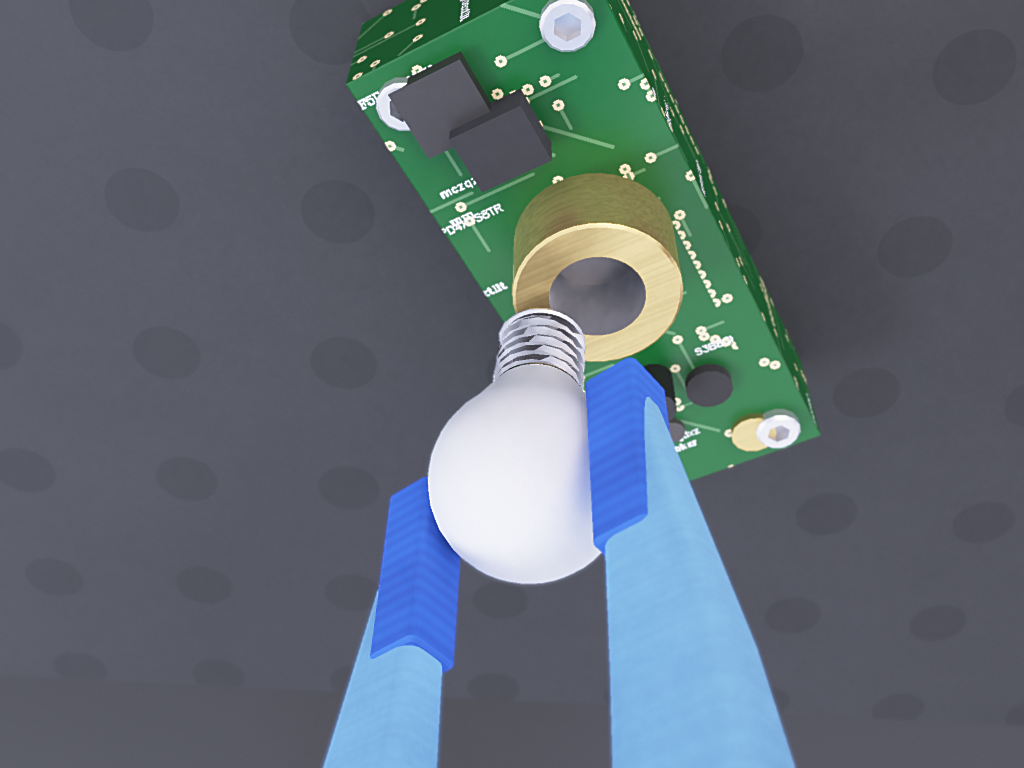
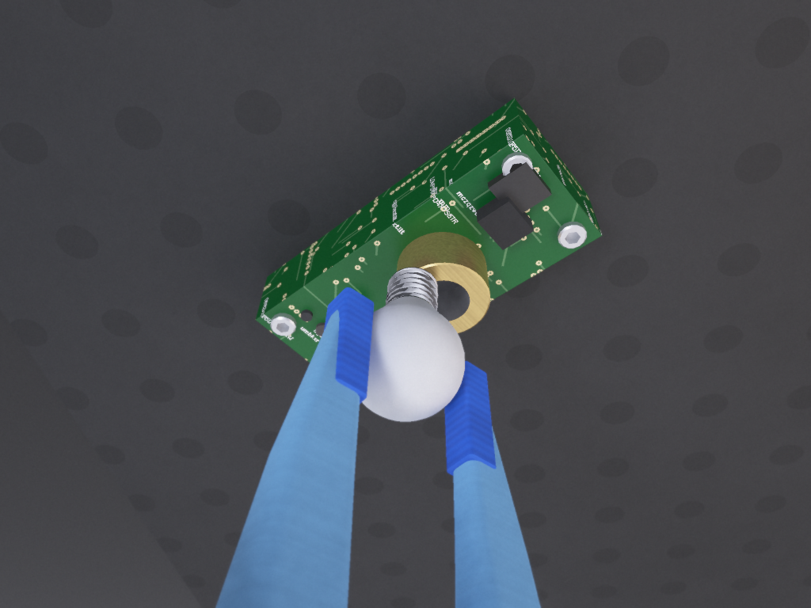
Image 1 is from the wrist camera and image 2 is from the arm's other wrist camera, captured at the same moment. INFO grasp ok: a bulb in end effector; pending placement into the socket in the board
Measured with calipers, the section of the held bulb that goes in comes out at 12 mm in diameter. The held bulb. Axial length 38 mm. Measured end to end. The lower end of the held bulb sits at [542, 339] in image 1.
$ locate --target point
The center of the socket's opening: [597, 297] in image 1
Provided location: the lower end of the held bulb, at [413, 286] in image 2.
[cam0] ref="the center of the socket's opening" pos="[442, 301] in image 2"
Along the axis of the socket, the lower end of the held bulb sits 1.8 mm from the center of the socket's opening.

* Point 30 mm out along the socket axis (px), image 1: [607, 451]
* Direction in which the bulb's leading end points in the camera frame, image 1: [0.08, -0.67, 0.74]
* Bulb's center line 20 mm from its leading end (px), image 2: [407, 341]
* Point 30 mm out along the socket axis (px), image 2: [446, 393]
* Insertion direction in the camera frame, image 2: [0.02, -0.64, 0.77]
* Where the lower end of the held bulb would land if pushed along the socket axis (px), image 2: [413, 282]
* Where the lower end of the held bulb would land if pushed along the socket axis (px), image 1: [542, 331]
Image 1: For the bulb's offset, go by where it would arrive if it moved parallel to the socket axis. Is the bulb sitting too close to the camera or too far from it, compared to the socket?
Too far
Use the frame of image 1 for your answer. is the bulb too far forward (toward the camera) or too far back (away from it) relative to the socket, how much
too far back, 5.4 mm
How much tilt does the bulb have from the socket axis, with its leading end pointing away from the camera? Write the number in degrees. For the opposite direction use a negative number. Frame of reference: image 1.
-2.0
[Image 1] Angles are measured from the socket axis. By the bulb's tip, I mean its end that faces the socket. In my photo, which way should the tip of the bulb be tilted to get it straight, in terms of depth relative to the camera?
Away from the camera
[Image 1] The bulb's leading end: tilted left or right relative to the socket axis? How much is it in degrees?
3.9 degrees right
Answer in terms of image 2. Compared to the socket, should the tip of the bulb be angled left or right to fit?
Left.
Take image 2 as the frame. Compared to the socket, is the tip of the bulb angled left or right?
Right.
